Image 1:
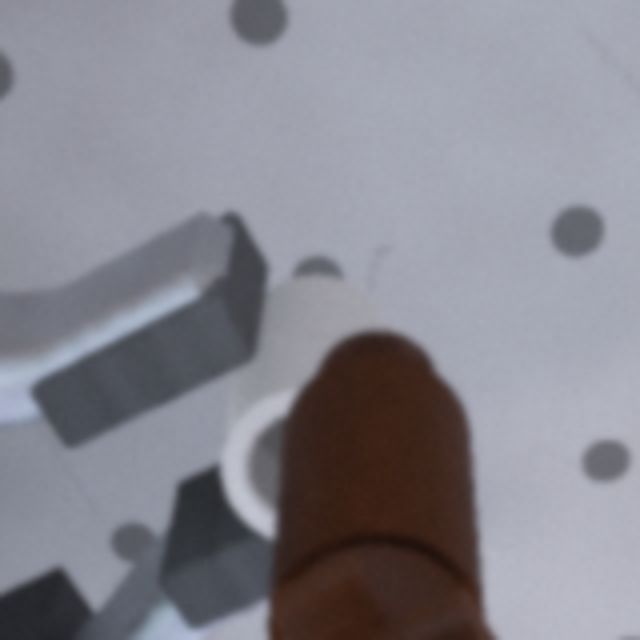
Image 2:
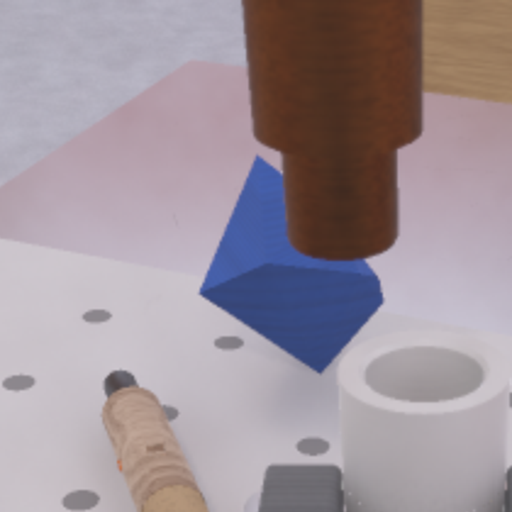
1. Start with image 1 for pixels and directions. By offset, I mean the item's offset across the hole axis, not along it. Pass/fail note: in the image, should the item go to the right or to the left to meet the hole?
To the left
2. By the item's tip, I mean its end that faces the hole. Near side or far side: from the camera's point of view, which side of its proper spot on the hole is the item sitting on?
Near side
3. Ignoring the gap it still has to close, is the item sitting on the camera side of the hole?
Yes
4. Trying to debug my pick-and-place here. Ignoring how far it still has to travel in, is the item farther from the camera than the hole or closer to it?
Closer
